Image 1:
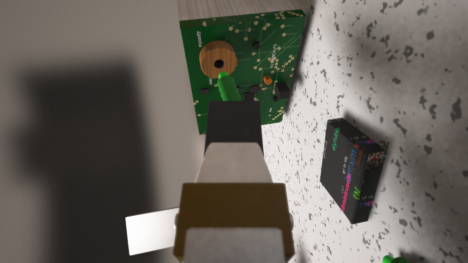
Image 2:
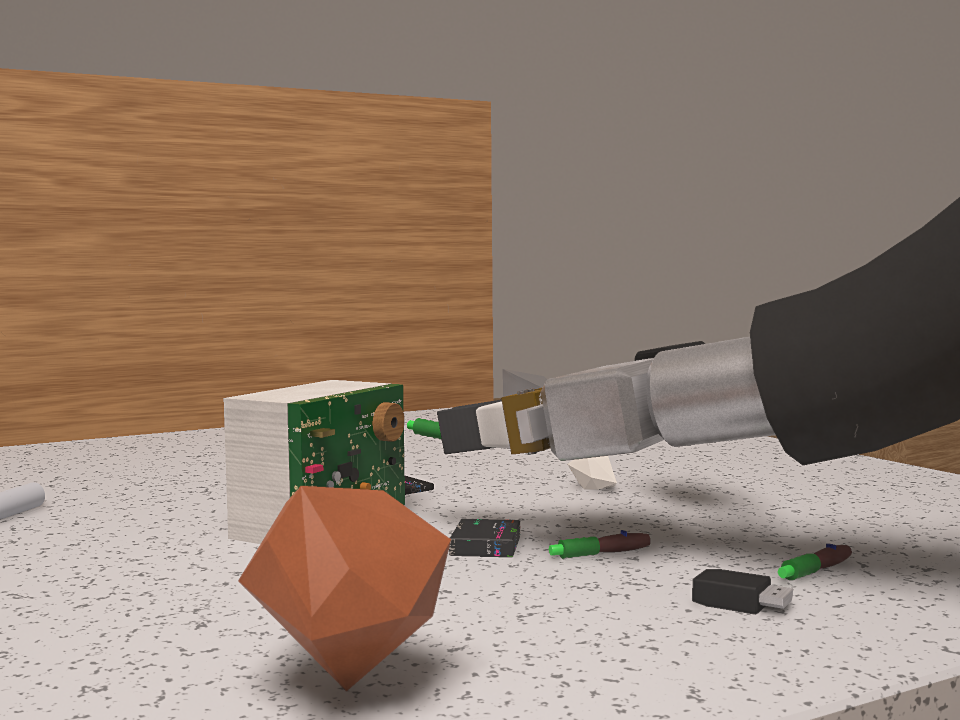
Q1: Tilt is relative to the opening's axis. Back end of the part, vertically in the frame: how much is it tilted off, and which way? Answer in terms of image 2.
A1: 5°, down

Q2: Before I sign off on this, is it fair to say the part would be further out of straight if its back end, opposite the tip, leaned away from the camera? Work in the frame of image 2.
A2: No

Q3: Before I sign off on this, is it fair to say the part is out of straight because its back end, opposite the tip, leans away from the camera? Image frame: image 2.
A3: No

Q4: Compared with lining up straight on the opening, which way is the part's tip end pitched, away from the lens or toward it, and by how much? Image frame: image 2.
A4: Away from the lens, 3°
